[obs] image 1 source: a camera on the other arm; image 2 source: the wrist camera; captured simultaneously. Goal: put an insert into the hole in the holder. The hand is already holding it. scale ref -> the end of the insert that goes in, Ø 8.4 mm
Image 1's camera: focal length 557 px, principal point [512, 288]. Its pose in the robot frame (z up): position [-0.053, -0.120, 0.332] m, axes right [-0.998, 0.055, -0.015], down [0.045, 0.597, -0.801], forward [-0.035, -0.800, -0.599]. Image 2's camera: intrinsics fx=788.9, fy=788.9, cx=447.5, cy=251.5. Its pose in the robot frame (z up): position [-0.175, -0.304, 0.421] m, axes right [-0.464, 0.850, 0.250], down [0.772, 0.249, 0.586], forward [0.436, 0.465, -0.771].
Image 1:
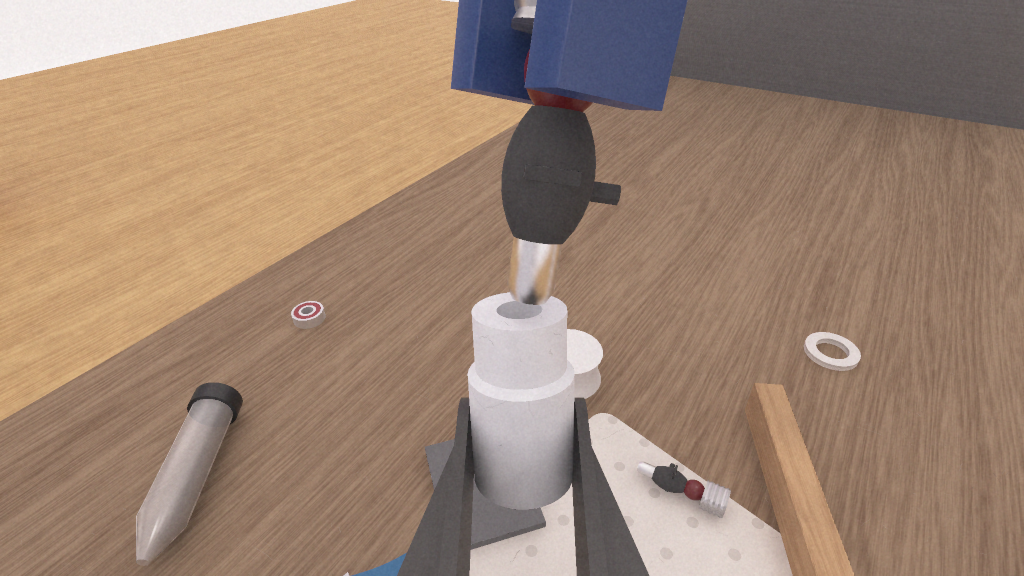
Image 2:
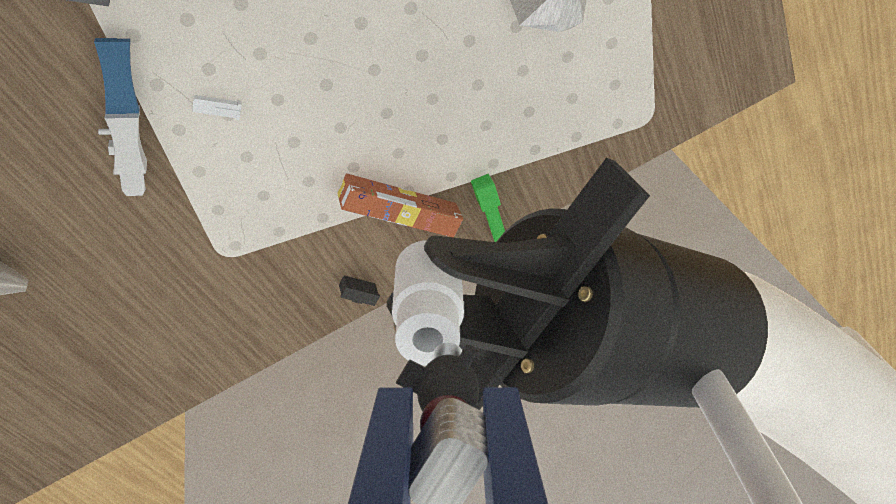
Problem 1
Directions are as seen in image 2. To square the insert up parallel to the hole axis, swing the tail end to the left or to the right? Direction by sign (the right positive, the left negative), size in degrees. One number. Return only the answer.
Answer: 1
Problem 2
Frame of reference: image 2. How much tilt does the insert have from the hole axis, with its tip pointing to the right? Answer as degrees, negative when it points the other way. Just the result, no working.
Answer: 1
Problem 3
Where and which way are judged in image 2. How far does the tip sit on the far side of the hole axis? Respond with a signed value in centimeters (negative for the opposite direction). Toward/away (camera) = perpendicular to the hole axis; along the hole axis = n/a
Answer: 0.1
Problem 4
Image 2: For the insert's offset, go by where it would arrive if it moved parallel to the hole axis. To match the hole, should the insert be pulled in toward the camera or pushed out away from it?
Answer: Pulled in
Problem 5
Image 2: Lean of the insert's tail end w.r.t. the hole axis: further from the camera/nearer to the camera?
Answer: Nearer
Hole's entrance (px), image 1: [519, 309]
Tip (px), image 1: [528, 299]
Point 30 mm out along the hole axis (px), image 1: [515, 145]
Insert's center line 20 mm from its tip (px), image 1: [546, 184]
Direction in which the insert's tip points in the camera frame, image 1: [-0.14, 0.96, 0.25]
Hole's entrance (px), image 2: [427, 339]
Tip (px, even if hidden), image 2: [448, 352]
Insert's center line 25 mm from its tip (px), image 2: [448, 397]
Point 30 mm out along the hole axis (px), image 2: [427, 413]
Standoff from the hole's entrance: 0.4 cm
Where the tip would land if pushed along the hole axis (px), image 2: [447, 343]
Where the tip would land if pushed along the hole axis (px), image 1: [529, 321]
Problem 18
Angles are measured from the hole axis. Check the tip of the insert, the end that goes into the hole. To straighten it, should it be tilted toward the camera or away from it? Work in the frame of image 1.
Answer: Away from it
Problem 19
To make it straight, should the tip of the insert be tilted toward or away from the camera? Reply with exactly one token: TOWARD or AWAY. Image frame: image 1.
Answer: AWAY
